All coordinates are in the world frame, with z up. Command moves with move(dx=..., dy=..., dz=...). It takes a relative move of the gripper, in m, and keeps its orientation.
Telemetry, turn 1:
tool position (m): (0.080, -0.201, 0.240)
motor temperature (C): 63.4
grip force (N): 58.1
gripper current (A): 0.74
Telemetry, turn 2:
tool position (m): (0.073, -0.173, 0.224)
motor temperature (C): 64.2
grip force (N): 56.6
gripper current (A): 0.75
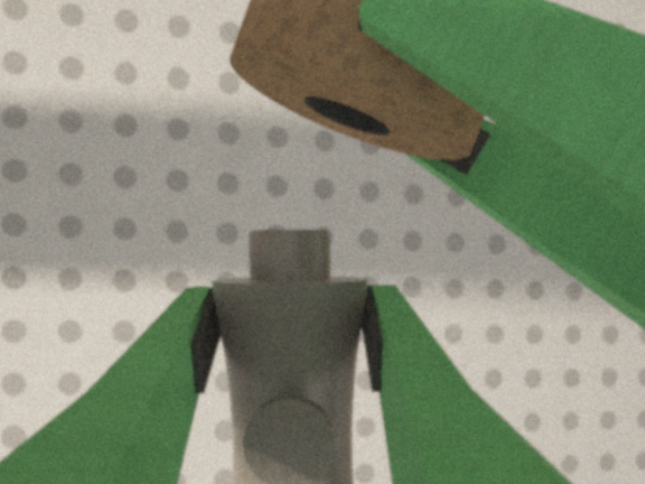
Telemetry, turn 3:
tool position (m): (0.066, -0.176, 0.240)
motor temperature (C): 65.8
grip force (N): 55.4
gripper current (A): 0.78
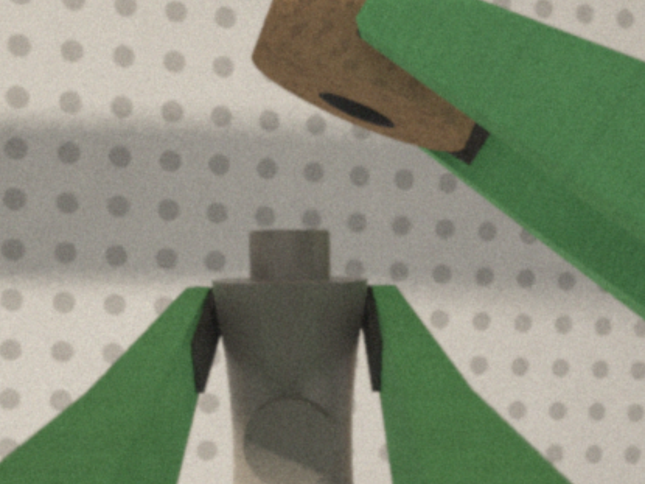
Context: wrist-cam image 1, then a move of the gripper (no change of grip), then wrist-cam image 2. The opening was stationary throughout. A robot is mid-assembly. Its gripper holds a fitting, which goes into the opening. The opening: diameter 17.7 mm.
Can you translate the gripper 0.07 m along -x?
move(dx=-0.070, dy=0.000, dz=0.000)
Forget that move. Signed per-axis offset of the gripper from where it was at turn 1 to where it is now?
(-0.014, 0.025, 0.000)
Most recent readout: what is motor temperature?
65.8 C
